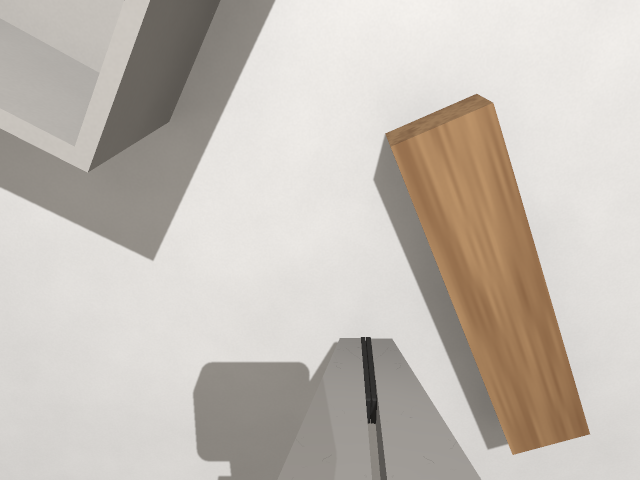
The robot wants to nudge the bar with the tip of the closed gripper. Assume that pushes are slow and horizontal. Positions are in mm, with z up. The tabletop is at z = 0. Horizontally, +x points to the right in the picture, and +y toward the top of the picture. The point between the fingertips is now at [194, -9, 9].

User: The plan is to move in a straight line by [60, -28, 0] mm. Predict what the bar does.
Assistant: It slides, and turns counterclockwise by about 15° (seen from above).

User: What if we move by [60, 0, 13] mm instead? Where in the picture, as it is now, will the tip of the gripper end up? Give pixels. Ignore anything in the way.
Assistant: [550, 376]

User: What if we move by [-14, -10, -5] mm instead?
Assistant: [325, 359]

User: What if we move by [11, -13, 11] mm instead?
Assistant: [397, 398]
